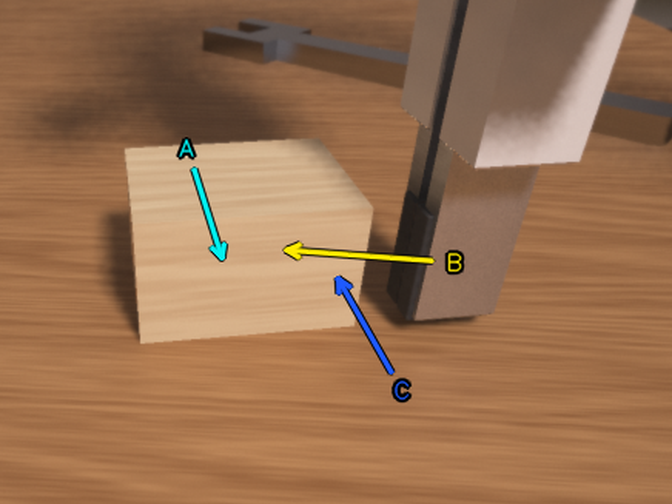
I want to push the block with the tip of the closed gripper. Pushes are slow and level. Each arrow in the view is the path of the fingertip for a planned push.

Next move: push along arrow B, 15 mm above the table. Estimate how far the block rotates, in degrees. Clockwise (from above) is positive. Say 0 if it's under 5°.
0
